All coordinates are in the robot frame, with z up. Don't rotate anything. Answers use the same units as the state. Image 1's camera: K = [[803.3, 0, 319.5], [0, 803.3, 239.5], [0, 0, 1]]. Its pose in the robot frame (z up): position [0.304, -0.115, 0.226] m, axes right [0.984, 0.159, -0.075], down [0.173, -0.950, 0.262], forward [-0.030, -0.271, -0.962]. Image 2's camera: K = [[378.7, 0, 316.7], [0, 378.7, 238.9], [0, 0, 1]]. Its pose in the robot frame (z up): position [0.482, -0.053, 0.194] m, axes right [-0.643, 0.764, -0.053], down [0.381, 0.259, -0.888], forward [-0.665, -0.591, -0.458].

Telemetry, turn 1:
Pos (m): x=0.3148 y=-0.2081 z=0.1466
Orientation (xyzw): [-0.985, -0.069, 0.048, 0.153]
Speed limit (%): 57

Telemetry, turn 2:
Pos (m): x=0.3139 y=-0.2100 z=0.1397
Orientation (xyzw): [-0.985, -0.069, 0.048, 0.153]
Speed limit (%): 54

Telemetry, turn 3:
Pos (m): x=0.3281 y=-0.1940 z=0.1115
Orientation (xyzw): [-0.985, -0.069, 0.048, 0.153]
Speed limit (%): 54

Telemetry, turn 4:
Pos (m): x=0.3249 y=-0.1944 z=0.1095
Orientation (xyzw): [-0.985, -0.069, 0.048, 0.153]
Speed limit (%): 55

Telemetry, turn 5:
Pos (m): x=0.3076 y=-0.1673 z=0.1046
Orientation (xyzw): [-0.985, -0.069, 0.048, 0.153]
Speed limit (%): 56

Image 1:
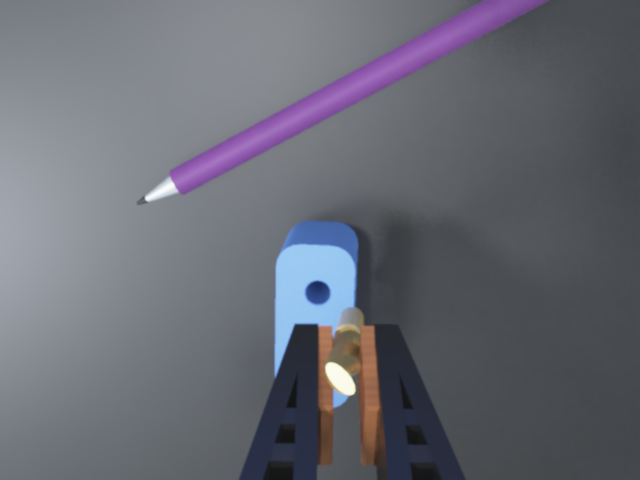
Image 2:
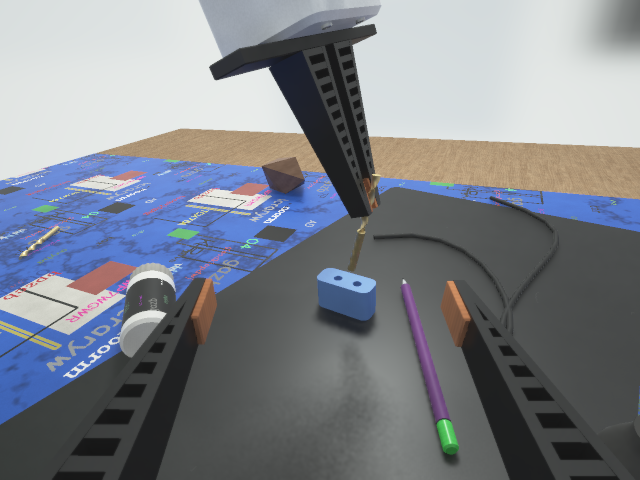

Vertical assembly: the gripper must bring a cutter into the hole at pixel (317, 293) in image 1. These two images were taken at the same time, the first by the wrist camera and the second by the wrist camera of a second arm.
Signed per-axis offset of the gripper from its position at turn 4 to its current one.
x=-0.0173 y=0.0271 z=-0.0049

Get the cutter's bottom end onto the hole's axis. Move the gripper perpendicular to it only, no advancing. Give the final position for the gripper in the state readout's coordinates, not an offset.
x=0.2990 y=-0.1687 z=0.1046
